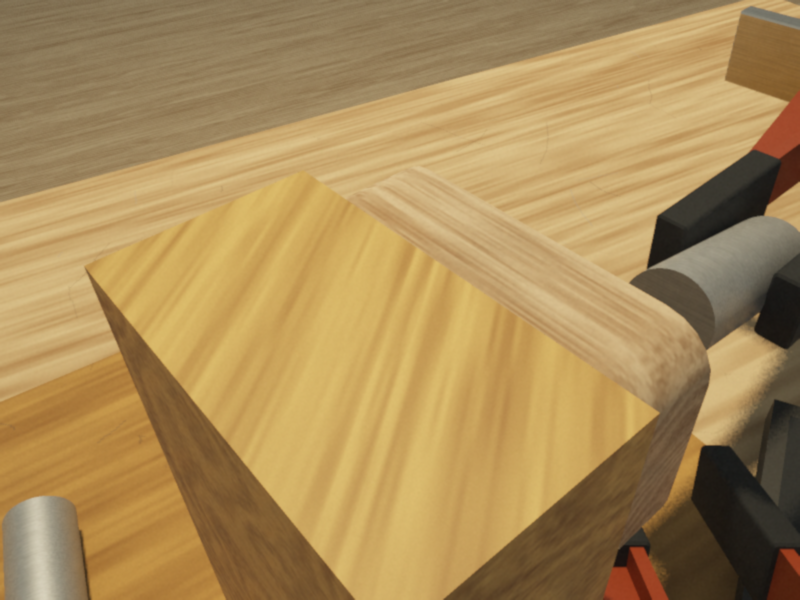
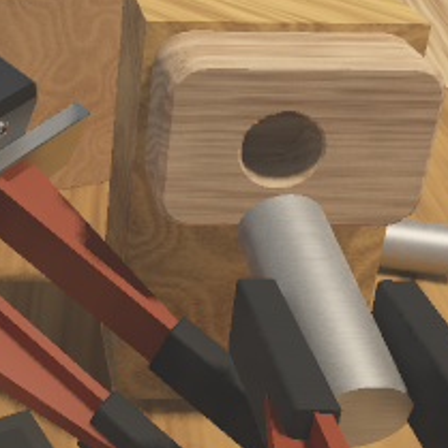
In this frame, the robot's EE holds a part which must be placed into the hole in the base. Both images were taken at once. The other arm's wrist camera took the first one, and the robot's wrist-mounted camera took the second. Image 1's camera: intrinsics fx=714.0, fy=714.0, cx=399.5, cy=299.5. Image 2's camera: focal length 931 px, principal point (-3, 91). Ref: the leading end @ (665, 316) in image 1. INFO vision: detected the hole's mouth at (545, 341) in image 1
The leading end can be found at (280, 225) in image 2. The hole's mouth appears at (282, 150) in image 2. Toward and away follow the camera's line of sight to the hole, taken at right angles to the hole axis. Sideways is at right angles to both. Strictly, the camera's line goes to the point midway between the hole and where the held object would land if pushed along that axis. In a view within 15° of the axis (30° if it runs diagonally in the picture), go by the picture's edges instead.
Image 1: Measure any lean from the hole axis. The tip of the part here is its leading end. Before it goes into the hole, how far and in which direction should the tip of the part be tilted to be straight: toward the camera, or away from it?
13° away from the camera

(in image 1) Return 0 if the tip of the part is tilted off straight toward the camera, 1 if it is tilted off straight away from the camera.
0
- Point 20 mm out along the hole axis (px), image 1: (622, 288)
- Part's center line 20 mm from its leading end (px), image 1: (715, 286)
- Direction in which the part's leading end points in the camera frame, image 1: [-0.72, 0.28, -0.63]
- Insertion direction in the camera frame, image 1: [-0.77, 0.44, -0.46]
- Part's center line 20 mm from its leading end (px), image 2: (312, 303)
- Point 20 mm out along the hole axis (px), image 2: (310, 195)
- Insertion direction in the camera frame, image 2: [-0.01, -0.41, 0.91]
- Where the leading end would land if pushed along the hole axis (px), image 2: (249, 168)
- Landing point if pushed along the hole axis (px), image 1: (575, 384)
